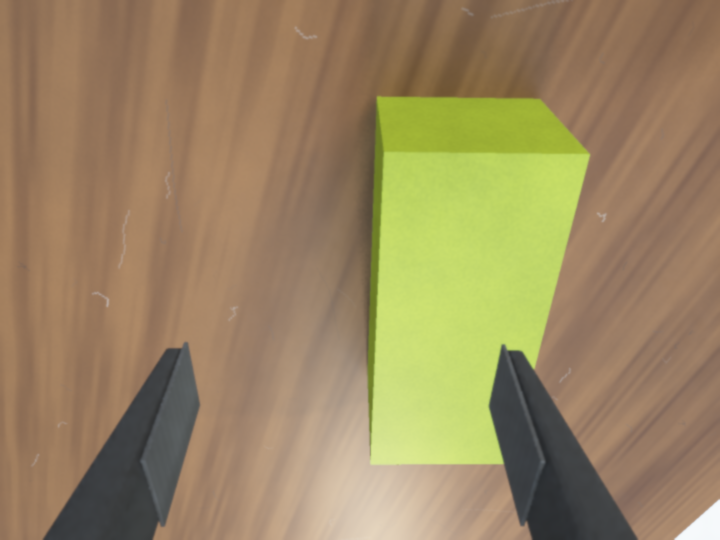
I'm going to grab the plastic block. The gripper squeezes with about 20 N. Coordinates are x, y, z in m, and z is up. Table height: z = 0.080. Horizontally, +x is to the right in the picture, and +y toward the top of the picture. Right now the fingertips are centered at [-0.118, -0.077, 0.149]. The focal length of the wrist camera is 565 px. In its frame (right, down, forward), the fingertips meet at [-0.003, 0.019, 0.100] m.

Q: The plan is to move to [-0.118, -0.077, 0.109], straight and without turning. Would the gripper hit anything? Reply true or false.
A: true

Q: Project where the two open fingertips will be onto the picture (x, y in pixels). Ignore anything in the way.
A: [233, 253] and [458, 255]
